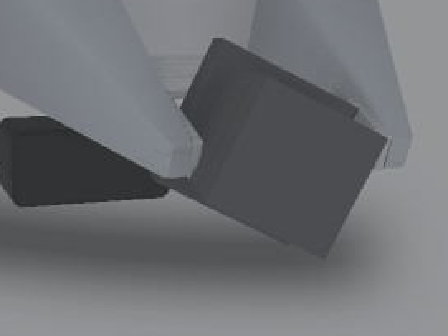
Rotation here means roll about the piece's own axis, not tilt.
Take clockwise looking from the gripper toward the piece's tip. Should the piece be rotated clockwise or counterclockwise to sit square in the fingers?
clockwise
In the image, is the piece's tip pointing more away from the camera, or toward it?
toward
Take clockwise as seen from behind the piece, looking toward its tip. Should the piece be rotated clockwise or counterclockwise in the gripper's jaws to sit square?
clockwise
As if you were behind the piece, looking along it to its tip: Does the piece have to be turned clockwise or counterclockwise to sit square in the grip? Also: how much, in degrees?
clockwise, 26°
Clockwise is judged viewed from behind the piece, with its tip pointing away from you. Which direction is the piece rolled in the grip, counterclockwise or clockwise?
counterclockwise
